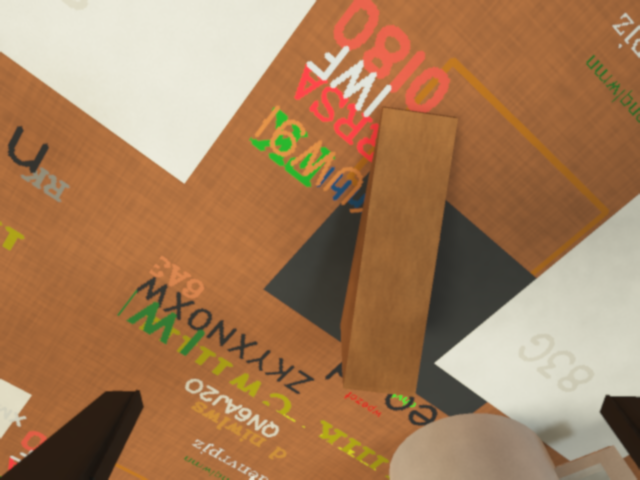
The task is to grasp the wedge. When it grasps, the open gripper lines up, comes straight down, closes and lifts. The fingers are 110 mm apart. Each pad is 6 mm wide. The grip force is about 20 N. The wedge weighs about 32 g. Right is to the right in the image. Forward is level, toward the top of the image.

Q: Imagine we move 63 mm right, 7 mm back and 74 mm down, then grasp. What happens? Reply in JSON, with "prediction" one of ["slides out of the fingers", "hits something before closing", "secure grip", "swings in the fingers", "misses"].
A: {"prediction": "hits something before closing"}
